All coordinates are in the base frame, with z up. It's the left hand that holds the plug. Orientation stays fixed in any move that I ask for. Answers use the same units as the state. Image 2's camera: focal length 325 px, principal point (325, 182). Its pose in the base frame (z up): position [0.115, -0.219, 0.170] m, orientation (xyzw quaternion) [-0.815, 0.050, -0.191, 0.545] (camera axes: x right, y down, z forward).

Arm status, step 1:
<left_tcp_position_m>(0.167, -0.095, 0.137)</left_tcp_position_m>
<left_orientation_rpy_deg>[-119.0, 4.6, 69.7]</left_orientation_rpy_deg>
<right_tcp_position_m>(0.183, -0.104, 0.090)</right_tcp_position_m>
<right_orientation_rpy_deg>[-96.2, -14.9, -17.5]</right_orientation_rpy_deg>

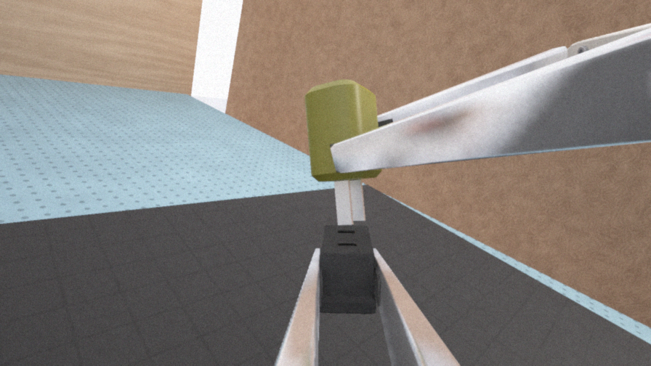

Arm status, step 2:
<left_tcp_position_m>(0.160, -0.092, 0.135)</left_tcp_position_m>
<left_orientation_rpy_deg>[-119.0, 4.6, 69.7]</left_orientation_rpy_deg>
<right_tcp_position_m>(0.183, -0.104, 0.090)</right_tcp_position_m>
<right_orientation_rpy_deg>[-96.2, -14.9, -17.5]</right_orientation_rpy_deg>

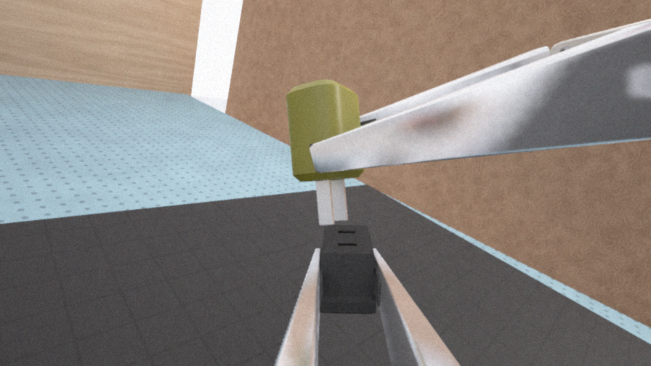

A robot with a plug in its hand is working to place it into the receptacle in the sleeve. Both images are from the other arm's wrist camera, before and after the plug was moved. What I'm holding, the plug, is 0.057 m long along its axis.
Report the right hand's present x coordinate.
0.183 m

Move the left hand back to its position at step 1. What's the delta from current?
(0.007, -0.003, 0.002)
